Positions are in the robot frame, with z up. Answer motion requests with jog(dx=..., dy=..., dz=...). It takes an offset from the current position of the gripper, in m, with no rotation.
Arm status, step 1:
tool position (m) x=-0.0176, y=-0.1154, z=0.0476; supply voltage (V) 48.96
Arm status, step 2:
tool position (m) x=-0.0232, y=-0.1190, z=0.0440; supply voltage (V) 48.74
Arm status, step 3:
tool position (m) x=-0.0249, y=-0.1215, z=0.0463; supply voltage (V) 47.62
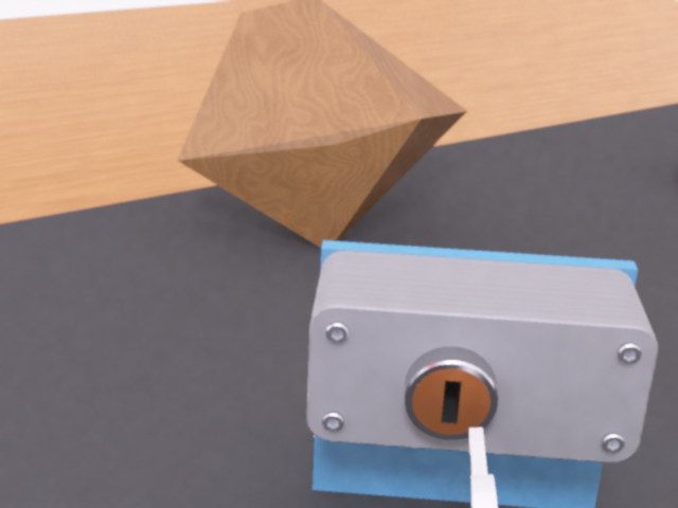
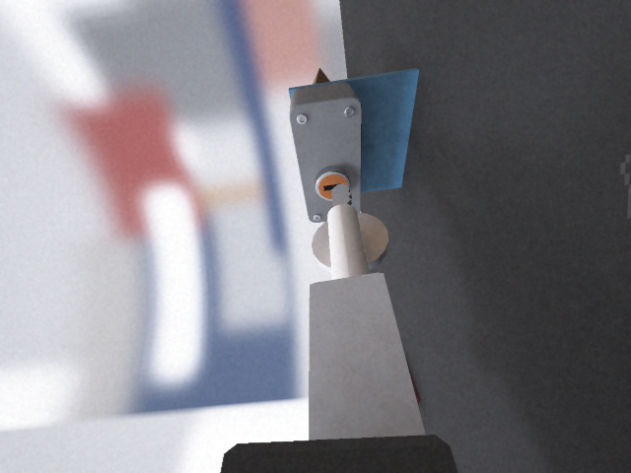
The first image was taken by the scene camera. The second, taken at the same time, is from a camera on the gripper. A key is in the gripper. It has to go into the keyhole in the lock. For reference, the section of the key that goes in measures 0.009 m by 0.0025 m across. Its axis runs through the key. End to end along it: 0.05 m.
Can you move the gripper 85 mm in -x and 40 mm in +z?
jog(dx=-0.0850, dy=0.0000, dz=0.0400)
